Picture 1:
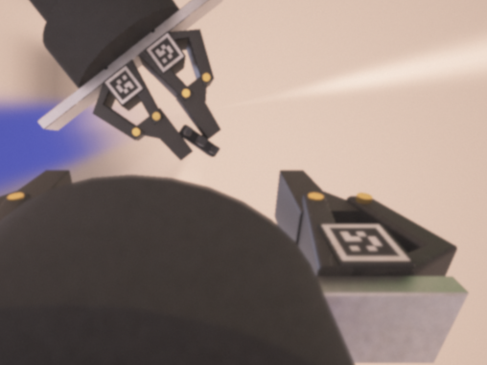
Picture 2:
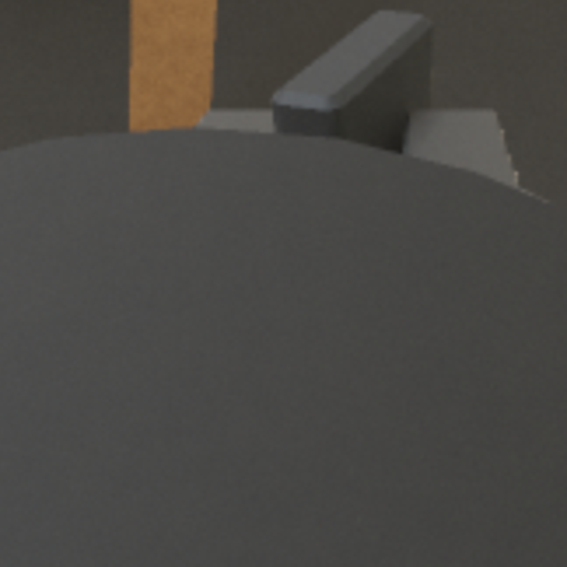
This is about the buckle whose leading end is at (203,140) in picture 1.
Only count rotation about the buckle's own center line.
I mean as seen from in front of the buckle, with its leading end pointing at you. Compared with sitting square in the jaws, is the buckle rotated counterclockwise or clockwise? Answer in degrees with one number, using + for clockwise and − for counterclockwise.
-18
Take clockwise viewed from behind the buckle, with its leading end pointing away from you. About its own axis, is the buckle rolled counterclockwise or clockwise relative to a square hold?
clockwise
